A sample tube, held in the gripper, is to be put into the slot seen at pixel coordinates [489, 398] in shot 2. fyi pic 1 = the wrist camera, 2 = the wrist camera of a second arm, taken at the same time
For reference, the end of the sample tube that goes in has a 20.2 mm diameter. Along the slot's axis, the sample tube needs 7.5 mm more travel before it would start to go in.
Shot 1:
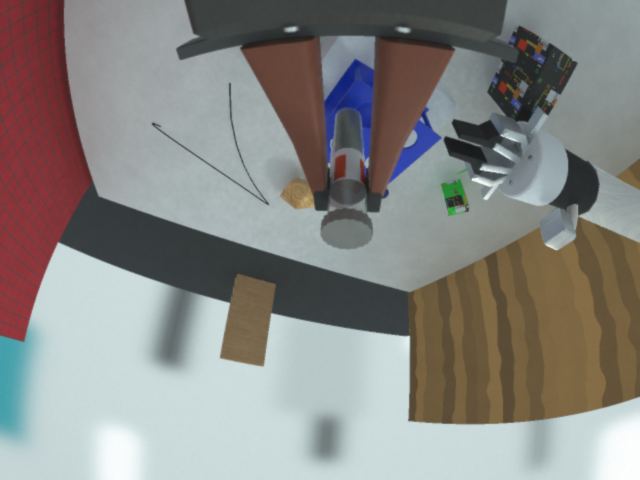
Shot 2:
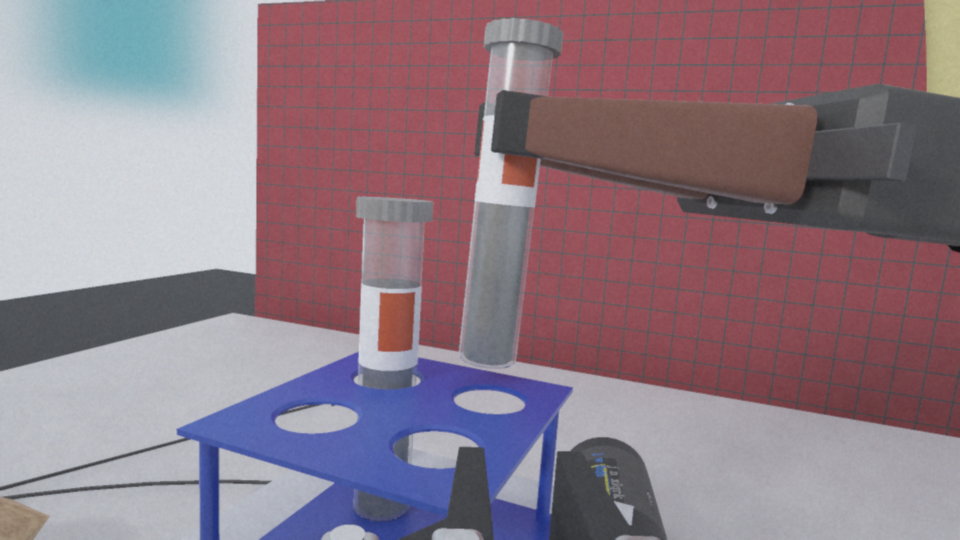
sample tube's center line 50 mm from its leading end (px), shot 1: (348, 156)
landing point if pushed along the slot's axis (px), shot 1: (348, 113)
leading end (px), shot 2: (486, 360)
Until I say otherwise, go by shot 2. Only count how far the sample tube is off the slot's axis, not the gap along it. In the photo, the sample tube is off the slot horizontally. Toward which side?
The left side
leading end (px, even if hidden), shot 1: (348, 117)
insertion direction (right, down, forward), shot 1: [0.08, -0.85, 0.52]
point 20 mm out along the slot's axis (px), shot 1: (370, 129)
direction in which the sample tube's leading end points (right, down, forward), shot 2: [-0.11, 0.98, 0.14]
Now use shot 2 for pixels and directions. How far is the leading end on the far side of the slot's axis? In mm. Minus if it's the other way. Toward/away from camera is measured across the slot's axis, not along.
16.3
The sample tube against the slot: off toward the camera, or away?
away
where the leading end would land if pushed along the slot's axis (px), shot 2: (485, 380)
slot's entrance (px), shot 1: (368, 115)
